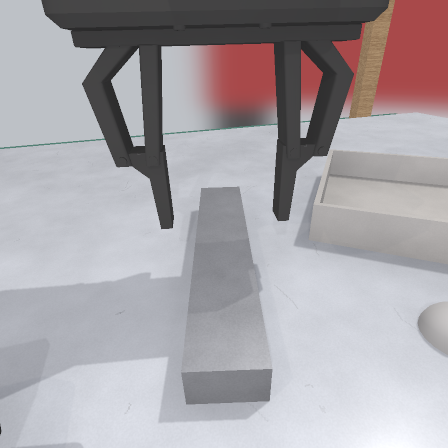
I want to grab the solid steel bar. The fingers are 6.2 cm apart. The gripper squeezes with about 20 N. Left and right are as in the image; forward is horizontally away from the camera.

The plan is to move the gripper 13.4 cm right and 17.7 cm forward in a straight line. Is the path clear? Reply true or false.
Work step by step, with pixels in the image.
Path of the gripper's tip: (224, 219) to (343, 140)
Height above the table: 3.6 cm to 3.6 cm
Nothing is in the way.
Answer: true
